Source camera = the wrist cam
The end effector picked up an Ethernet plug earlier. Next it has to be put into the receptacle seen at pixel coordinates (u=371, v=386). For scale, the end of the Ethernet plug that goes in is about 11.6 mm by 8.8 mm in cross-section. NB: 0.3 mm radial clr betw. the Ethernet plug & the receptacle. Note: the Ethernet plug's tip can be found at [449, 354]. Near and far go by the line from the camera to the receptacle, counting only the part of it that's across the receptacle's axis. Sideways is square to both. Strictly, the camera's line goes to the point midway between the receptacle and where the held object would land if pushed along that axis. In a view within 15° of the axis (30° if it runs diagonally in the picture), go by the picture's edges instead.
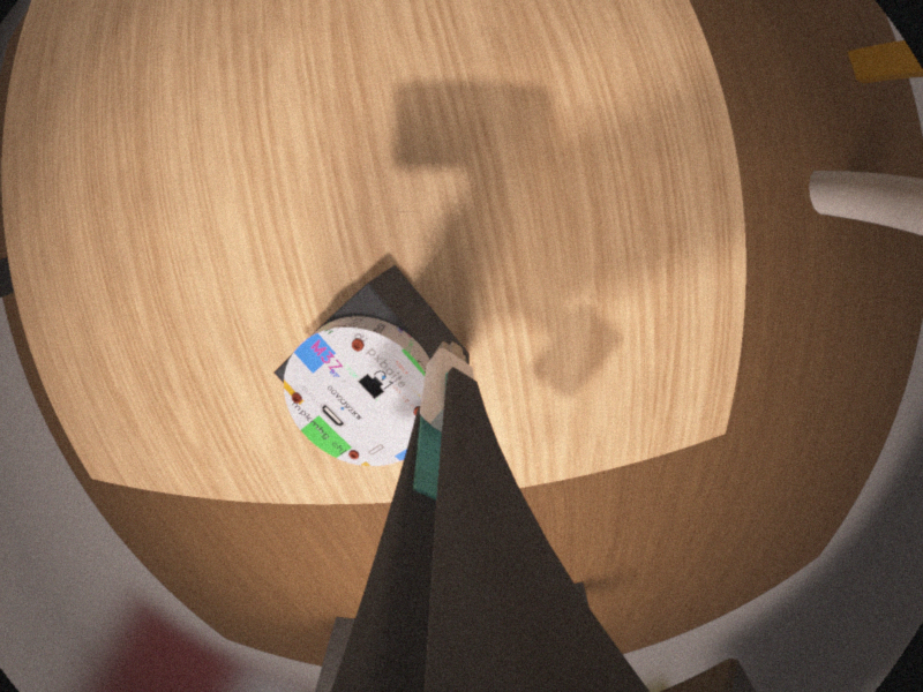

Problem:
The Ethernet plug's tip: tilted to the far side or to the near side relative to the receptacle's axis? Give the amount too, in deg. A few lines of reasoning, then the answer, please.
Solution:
If it were straight, the Ethernet plug would be seen about 22° from end-on
It's seen about 21° from end-on
Its tail end leans 22 - 21 = 1° to the near side, so its tip points to the far side
Answer: 1° to the far side

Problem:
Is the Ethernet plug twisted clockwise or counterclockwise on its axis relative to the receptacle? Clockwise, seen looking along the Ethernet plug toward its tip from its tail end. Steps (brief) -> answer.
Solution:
Across its tip, its midline runs from [438, 346] to [460, 361]
Matched to the receptacle, that would run from [441, 344] to [458, 363]
So it's rolled about 16° counterclockwise
Answer: Counterclockwise

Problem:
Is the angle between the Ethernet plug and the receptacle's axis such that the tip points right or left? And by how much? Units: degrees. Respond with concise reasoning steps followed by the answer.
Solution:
Tip at [449, 354]
10 mm back along its center line: [449, 363]
If it were straight, that would be at [448, 363]
The difference has a component of 1.0 px right
At about 2.47 px/mm, that's 1.0 / 2.47 = 0.4 mm
Its tail end leans asin(0.4 / 10) = 2° that way, so its tip points left
Answer: 2° left

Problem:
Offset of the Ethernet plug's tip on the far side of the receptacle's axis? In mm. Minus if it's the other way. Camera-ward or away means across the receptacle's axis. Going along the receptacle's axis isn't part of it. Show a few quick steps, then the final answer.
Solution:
Tip at [449, 354], receptacle at [371, 386]
Gap along the axis ≈ 6.4 mm
Pushed straight in, it lands at [450, 348]
Its miss has a component of 63.0 px to the near side
Scale that way ≈ 1.94 px/mm
Offset = 63.0 / 1.94 = 32.5 mm
Answer: -32.5
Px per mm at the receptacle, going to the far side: 1.8
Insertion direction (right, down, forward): [0.05, -0.35, 0.93]
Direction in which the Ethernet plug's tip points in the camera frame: [0.00, -0.34, 0.94]
